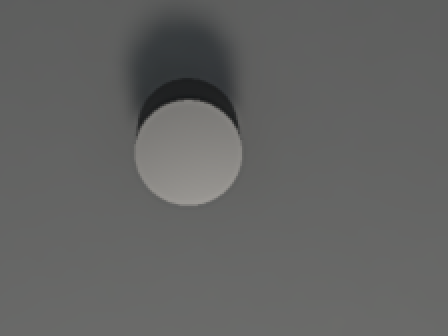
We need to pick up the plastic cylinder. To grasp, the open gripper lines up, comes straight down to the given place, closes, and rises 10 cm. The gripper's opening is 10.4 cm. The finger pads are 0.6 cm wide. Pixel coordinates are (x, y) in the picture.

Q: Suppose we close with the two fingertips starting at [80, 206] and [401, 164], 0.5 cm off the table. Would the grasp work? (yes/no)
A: no
